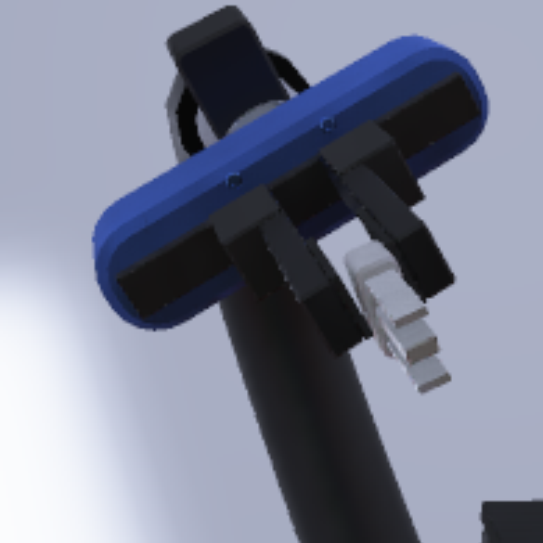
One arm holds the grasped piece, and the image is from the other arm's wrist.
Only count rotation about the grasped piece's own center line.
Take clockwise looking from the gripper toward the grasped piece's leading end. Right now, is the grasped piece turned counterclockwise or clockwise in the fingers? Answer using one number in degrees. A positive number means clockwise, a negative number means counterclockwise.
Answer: -9
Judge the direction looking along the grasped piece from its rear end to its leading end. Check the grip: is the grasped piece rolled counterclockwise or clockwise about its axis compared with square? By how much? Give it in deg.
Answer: Counterclockwise, 9°
